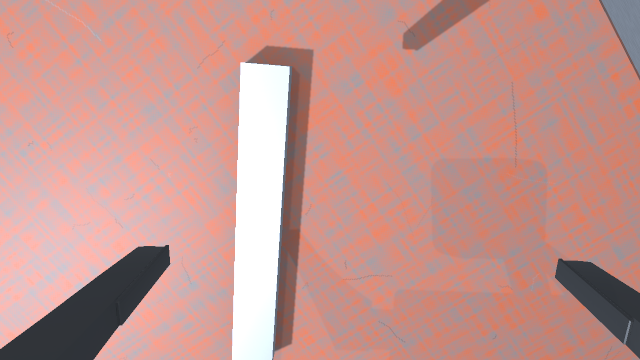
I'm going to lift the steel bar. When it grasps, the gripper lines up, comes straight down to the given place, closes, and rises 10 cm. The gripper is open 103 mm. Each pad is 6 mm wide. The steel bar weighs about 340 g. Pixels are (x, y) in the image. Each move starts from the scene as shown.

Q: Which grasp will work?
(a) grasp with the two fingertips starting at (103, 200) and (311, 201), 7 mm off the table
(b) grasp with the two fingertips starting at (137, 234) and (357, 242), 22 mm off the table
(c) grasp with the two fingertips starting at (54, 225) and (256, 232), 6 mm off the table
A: (a)

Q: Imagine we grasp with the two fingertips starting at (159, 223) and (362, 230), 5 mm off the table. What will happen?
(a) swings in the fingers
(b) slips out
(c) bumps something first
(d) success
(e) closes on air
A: d

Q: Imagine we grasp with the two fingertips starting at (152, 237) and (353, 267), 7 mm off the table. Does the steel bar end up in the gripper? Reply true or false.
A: true

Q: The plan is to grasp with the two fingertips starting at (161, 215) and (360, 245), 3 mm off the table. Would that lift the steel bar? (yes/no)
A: yes

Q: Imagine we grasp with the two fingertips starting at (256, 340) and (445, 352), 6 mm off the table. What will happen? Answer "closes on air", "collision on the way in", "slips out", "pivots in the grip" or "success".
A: collision on the way in

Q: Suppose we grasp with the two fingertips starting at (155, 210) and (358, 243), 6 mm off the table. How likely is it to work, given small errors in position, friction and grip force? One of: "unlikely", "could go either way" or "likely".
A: likely
